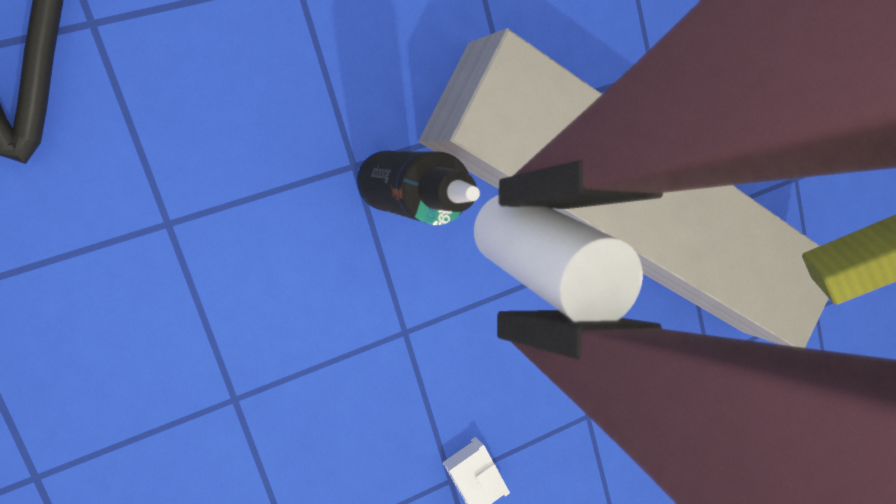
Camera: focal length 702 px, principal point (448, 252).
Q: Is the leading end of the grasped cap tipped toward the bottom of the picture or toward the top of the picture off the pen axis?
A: up

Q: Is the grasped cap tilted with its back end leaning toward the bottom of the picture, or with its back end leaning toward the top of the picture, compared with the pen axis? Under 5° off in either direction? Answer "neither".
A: down

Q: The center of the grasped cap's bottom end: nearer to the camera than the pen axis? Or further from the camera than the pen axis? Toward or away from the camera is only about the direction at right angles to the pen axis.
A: further

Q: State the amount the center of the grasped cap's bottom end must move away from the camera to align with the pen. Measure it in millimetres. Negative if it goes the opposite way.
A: -2.3
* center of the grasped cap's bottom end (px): (506, 227)
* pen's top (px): (472, 193)
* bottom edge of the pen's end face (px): (471, 200)
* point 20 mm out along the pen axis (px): (512, 199)
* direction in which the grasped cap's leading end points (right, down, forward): [-0.33, -0.27, 0.90]
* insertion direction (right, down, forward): [-0.35, -0.13, 0.93]
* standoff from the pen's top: 15.0 mm
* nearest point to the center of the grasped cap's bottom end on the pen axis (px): (501, 198)
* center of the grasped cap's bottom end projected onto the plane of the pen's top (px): (477, 220)
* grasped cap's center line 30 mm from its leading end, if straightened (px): (587, 246)
